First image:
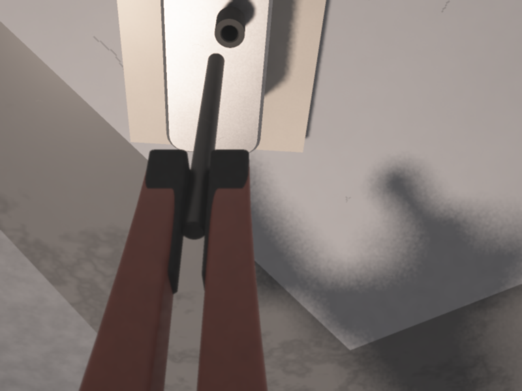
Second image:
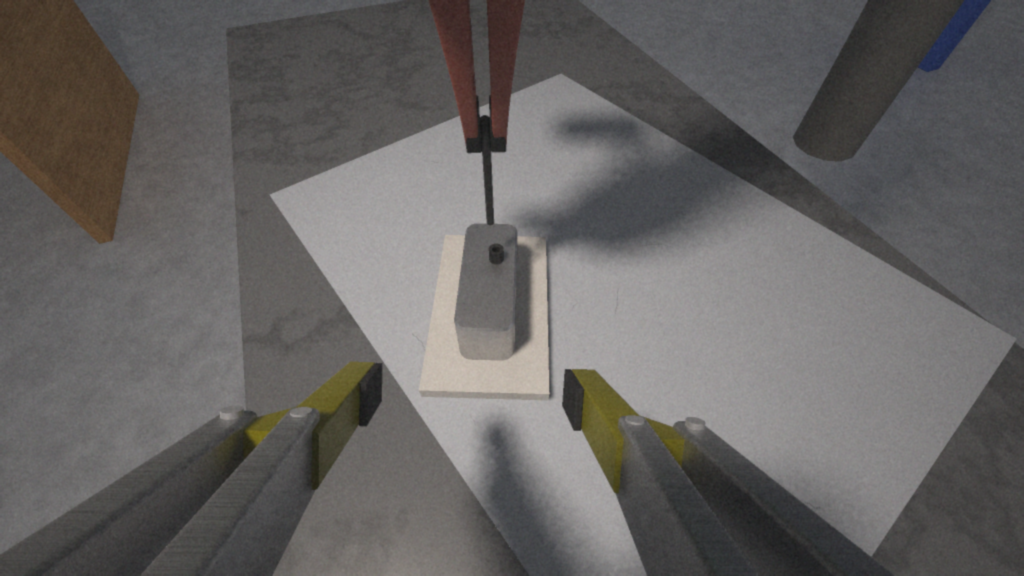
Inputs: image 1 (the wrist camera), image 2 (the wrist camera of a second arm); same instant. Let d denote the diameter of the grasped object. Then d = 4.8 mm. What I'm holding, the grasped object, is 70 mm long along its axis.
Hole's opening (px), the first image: (229, 33)
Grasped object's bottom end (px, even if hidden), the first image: (216, 60)
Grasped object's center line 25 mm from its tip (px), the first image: (210, 106)
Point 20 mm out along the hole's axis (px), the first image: (226, 63)
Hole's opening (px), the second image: (496, 248)
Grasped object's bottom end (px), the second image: (490, 223)
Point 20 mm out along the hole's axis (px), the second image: (495, 226)
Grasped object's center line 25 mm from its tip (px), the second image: (488, 190)
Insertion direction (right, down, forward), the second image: [0.00, 0.61, 0.79]
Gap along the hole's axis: 21 mm
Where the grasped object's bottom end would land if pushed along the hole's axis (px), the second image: (491, 247)
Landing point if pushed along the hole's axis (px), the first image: (220, 28)
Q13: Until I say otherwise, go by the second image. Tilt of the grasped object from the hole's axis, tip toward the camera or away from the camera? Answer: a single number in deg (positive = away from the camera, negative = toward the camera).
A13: 0.0
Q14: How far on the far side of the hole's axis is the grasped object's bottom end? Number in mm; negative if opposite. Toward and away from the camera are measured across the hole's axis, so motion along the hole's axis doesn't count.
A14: 2
